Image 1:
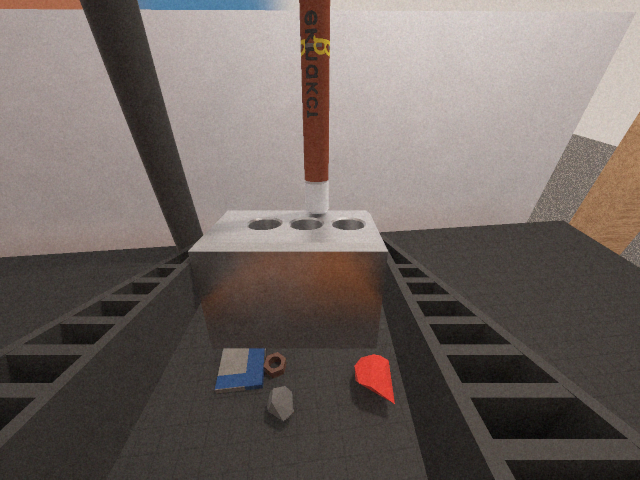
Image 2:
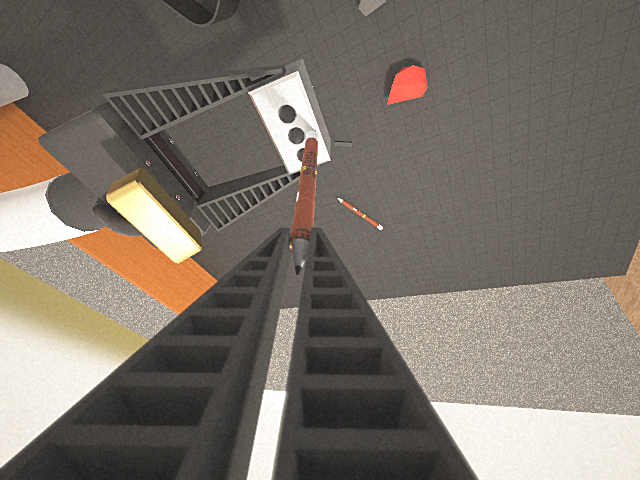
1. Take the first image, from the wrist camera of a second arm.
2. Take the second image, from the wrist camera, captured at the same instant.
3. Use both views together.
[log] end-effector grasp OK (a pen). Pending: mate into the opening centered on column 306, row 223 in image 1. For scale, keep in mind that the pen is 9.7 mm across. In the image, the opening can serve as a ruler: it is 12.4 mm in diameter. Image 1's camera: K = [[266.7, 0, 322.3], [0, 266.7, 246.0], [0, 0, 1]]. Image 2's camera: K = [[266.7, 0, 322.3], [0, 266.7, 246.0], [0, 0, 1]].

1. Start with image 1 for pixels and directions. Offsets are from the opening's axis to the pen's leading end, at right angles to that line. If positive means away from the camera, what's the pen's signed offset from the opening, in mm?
+11.4 mm

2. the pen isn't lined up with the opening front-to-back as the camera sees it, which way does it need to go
forward, toward the camera

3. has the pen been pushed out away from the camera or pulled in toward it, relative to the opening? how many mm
pushed out away from the camera, 11.4 mm

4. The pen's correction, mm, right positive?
-4.3 mm

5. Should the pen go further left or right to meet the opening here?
left
